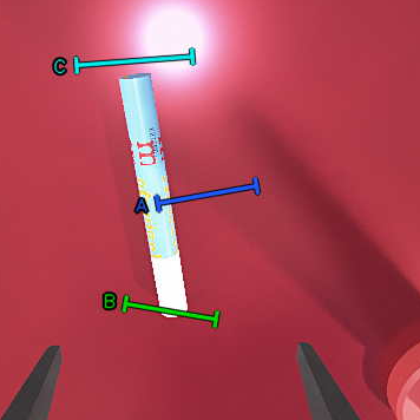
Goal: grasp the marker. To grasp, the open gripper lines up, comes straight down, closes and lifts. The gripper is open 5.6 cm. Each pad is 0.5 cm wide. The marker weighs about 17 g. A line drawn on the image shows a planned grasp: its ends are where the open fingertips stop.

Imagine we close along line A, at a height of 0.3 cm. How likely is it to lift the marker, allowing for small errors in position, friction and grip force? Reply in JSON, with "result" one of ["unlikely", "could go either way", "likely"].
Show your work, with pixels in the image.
Open fingertips: (157, 203) and (256, 185)
Way in: a finger hits the marker at (156, 216).
Answer: {"result": "unlikely"}
